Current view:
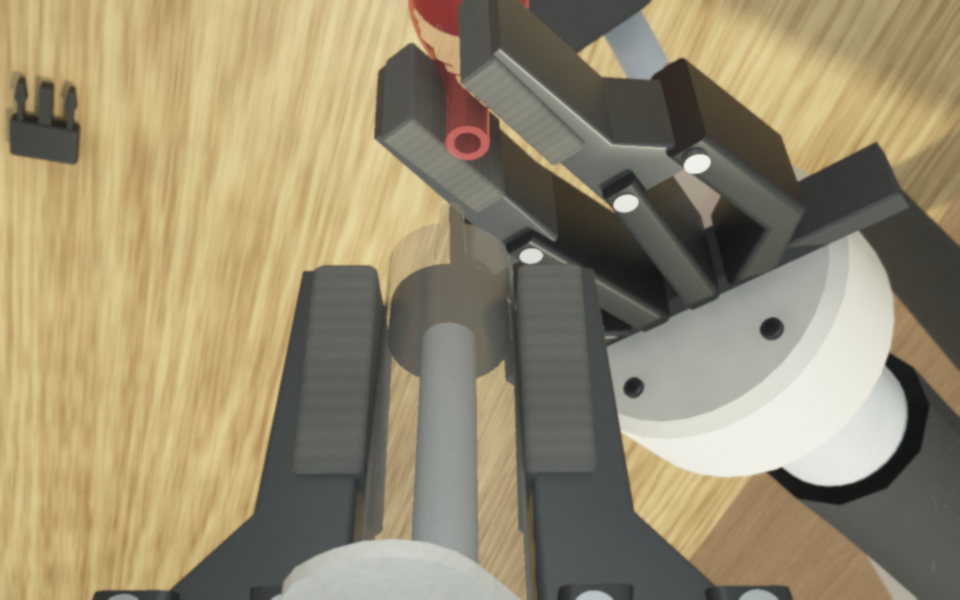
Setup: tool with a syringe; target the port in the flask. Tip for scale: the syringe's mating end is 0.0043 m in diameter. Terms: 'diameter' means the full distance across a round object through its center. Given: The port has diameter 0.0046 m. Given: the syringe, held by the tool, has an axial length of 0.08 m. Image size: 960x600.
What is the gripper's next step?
Swing the syringe's tail end 8 deg away from the camera, pivoting on its tip. Move the syringe 2.3 mm right and 7.8 mm away from the camera. Then push it straight in.
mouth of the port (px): (467, 143)
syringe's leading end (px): (451, 212)
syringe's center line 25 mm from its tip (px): (449, 334)
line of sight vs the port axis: 40 deg
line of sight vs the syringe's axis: 37 deg
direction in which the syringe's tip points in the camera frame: [-0.01, -0.68, 0.74]
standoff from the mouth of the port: 24.3 mm
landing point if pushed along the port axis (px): (454, 105)
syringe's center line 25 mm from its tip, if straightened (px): (448, 352)
